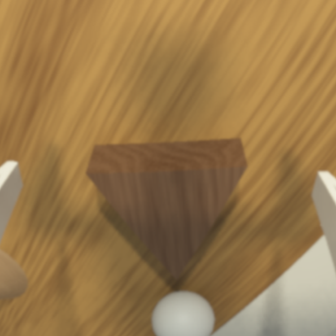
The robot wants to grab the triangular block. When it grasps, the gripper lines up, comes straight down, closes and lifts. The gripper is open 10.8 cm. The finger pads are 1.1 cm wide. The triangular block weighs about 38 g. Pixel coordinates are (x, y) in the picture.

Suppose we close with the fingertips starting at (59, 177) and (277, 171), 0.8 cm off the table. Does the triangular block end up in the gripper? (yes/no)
yes
